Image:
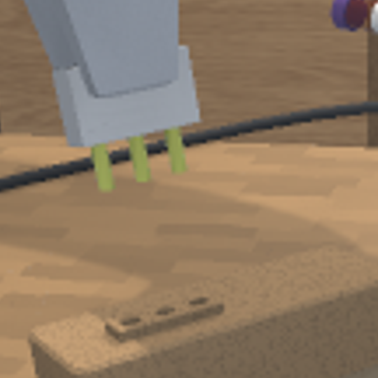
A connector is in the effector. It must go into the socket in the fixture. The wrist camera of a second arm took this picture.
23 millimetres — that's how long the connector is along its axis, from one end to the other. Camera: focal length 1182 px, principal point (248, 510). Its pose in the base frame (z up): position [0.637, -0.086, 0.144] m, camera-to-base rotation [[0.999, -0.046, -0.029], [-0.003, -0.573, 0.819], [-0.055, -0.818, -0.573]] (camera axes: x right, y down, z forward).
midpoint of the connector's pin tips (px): (144, 180)
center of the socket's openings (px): (164, 310)
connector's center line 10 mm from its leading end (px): (133, 129)
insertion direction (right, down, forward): [0.10, 0.86, 0.50]
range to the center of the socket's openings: 25.5 cm
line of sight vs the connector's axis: 83.0°
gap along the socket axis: 27.6 mm
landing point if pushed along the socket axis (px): (163, 311)
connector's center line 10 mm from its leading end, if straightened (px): (136, 129)
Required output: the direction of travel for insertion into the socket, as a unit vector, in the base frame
[0.05, -0.08, -1.00]
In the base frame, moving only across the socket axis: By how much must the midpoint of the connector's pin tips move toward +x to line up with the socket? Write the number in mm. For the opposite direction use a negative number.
0.2
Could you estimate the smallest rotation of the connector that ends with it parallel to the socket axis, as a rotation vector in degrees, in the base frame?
[6, 4, 0]
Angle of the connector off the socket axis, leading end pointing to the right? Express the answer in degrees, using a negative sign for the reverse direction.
3.1
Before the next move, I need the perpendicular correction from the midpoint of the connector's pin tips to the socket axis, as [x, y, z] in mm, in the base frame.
[0.2, 0.2, 0.0]
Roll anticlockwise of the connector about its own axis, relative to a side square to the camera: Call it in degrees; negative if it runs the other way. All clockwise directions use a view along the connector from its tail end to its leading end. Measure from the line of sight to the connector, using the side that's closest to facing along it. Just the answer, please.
21.6
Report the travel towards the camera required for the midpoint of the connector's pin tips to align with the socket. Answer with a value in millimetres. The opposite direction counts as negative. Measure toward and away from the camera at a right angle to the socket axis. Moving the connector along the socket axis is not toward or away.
-0.2
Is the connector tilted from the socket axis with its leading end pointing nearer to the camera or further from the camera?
nearer
